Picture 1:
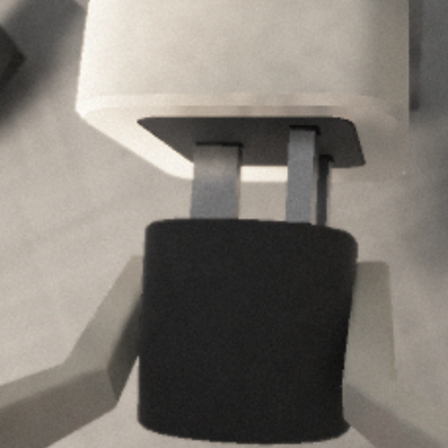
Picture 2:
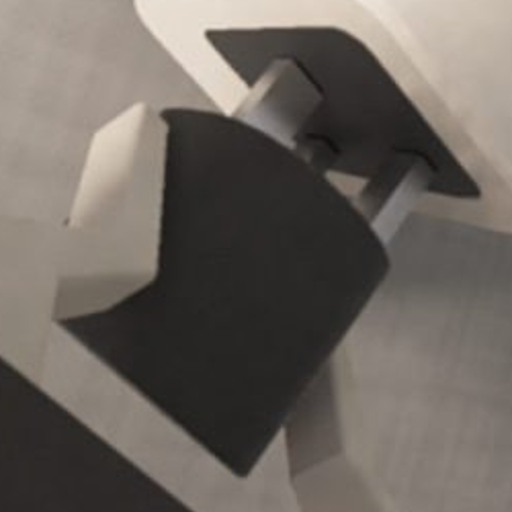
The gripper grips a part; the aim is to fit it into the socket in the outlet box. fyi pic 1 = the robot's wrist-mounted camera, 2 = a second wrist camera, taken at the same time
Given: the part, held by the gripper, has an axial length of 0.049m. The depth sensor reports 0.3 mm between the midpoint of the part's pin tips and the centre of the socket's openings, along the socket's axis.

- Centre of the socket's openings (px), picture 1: [261, 145]
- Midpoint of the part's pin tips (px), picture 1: [260, 146]
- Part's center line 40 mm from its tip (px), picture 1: [249, 374]
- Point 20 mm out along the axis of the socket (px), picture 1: [256, 257]
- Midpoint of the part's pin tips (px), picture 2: [330, 110]
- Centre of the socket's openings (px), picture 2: [331, 109]
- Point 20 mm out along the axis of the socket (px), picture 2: [252, 211]
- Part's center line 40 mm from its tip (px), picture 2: [163, 324]
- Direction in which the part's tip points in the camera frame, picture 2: [0.62, -0.72, 0.32]
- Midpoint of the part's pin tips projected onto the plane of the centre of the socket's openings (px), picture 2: [331, 109]
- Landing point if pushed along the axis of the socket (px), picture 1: [260, 145]
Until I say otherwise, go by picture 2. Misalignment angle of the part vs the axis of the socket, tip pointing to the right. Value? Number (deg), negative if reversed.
+0.3
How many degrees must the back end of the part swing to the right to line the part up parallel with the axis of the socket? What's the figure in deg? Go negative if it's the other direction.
+0.3
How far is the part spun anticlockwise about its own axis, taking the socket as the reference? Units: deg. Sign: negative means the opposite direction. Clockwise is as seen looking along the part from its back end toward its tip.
0.0
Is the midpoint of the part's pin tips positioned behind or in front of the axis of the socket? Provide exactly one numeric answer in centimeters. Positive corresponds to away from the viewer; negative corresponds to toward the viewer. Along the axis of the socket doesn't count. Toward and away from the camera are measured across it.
-0.02
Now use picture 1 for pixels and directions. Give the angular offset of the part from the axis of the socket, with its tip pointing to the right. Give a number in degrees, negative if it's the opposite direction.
+0.6
